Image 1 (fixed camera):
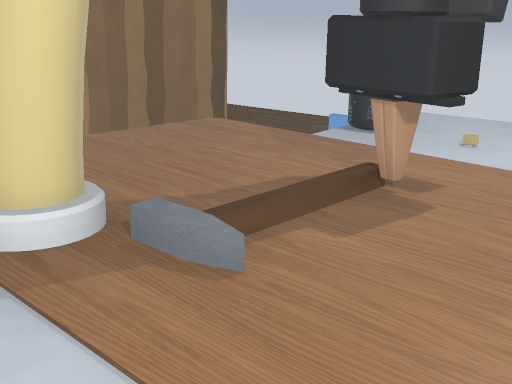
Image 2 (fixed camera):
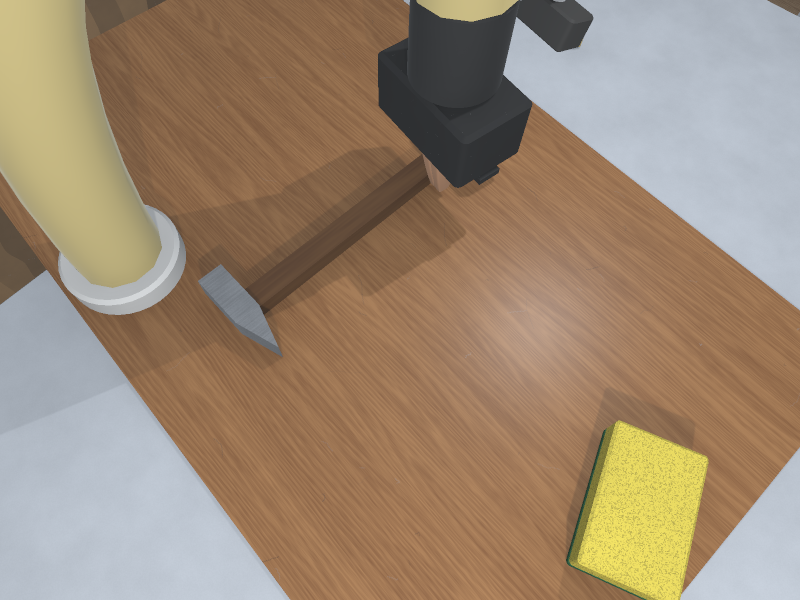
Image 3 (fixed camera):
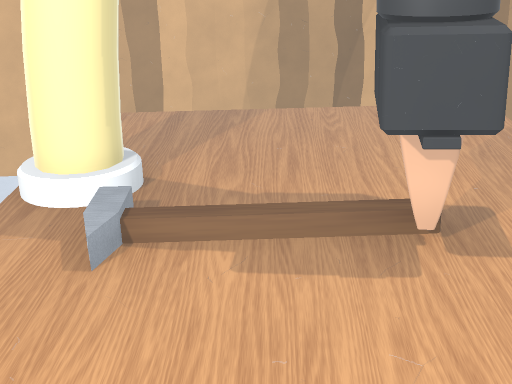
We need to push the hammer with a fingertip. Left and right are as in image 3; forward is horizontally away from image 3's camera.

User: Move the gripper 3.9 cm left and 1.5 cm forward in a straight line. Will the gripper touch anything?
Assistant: Yes.
